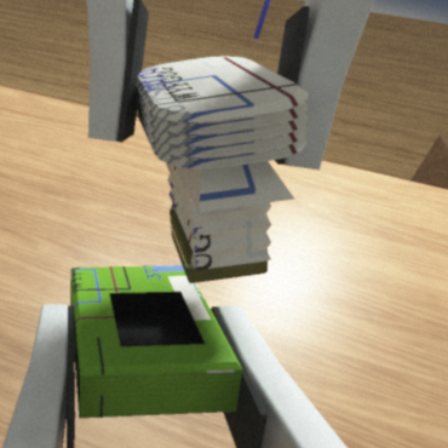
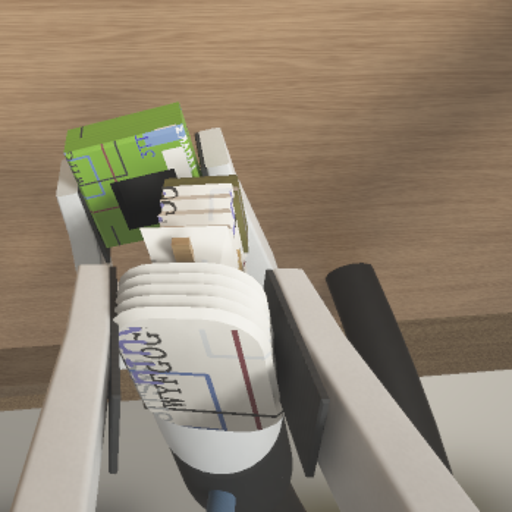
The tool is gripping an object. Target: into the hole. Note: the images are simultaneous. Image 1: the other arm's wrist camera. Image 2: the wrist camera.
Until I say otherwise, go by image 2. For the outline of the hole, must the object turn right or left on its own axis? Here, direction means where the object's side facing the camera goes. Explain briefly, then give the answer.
Across its tip, its midline runs from (173, 201) to (240, 198)
Matched to the hole, that would run from (174, 203) to (240, 197)
So it's rolled about 3° right
Answer: left
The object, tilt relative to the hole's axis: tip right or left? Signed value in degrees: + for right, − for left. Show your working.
Tip at (206, 200)
50 mm back along its center line: (200, 344)
If it were straight, that would be at (231, 334)
The difference has a component of 31.4 px left
At about 3.88 px/mm, that's 31.4 / 3.88 = 8.1 mm
Its back end leans asin(8.1 / 50) = 9° that way, so its tip points right
Answer: 9
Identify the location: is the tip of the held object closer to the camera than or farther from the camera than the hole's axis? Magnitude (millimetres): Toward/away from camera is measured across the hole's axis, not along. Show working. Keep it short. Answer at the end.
Image 2: tip at (206, 200), hole at (150, 200)
Image 1: tip at (216, 256), hole at (153, 316)
Let g be the gap along the axis, d the offset away from image 2's camera, and s the offset to the right in image 2
s ≈ 19.7 mm
In image 2 it looks 0.6 mm out along the axis: 0.67 g + 0.74 d - 0.05 s = 0.6
In image 1 it looks 21.1 mm out along the axis: 0.79 g - 0.61 d + 0.06 s = 21.1
Solving: g = 15.8 mm, d = -12.2 mm
Answer: closer, 12.2 mm
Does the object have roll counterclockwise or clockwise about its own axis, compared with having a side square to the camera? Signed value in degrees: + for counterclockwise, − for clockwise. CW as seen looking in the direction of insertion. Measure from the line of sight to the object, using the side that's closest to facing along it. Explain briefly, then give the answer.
Across its tip, its midline runs from (173, 201) to (240, 198)
Square to the camera, that would run from (173, 197) to (241, 203)
So it's rolled about 12° counterclockwise
Answer: 12
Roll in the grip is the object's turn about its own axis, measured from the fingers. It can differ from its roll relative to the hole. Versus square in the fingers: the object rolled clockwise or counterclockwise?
counterclockwise
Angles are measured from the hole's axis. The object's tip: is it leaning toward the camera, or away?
toward
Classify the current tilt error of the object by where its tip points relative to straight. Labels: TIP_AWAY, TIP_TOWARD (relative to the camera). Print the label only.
TIP_TOWARD
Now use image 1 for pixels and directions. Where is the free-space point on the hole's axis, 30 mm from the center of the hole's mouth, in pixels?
(160, 230)
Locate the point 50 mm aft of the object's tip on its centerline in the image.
(208, 110)
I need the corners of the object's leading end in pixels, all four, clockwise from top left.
(174, 241), (238, 232), (265, 273), (190, 283)
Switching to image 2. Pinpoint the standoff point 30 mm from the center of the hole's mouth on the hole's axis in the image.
(154, 263)
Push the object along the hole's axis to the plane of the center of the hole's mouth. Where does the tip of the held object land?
(201, 170)
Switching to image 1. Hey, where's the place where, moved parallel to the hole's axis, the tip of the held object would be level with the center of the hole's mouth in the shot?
(211, 297)
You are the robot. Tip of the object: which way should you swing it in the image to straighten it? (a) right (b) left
b
